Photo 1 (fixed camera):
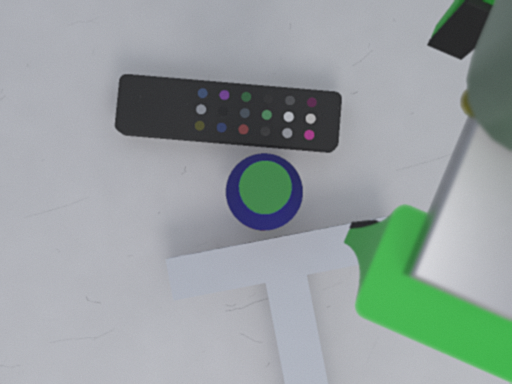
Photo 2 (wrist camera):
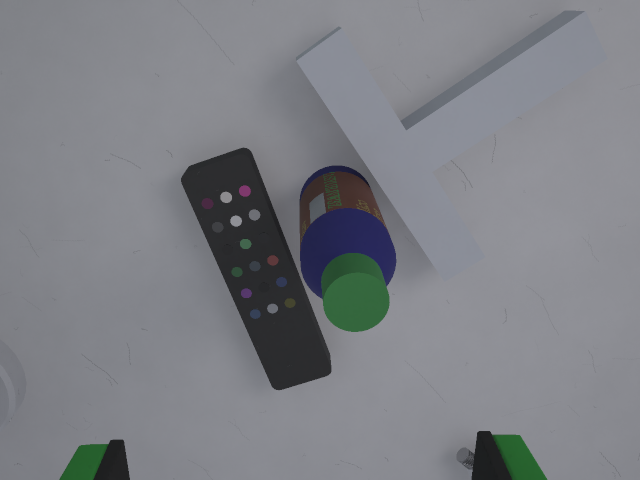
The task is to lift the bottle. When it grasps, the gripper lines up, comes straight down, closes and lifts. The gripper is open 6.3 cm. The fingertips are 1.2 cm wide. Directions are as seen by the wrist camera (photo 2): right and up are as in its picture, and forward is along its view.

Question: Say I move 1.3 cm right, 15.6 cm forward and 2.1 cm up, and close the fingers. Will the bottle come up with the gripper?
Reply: Yes

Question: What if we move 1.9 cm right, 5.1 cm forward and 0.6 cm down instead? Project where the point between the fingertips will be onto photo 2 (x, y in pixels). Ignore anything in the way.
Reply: (378, 411)

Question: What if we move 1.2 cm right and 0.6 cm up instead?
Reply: (367, 425)
